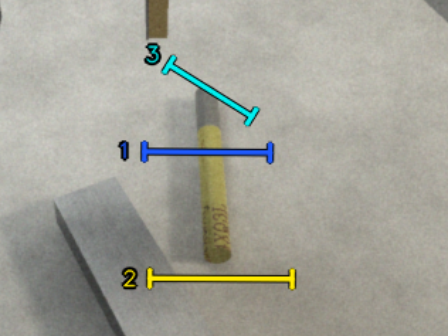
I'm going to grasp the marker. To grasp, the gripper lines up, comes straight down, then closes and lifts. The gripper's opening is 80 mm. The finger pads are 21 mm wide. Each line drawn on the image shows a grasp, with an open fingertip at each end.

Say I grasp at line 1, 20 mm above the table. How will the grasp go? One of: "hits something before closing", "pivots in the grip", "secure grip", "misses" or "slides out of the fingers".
misses
